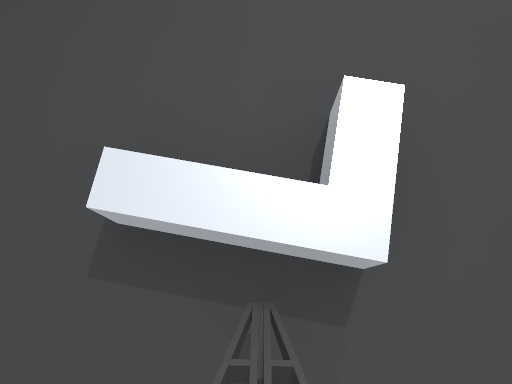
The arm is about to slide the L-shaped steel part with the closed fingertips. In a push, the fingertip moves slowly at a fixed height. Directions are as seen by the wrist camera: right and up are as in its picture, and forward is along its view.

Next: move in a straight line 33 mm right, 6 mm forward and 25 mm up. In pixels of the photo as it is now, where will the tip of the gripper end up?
[353, 232]

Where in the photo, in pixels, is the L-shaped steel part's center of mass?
[277, 192]

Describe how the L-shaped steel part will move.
It slides, and turns counterclockwise by about 10° (seen from above).

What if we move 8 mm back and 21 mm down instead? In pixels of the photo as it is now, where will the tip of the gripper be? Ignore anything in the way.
[261, 379]

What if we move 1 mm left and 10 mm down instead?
[257, 337]

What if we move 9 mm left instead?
[235, 307]
